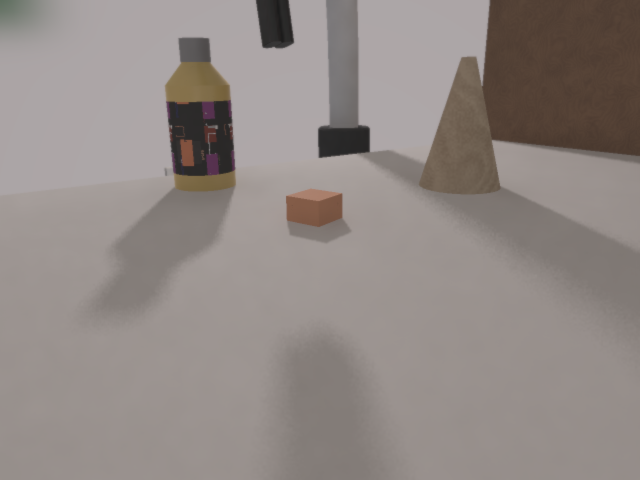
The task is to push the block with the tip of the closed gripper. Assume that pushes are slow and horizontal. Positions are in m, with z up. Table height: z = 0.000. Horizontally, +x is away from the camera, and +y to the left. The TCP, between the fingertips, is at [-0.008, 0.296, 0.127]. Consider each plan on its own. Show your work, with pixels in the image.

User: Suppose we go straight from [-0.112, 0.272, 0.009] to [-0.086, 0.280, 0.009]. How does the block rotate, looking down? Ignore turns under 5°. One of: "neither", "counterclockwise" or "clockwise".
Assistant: Center of mass: [314, 206]
Path: [306, 219] to [296, 209]
Looking along the push, its line passes 0.015 m left of the center of mass.
Pushing on the left turns it clockwise.
Answer: clockwise

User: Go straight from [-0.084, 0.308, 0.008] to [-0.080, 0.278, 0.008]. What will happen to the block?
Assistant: Center of mass: [314, 206]
Path: [259, 210] to [299, 209]
The line of the push goes through the center of mass.
That leaves almost no lever to turn it.
Answer: It slides along with almost no turn.
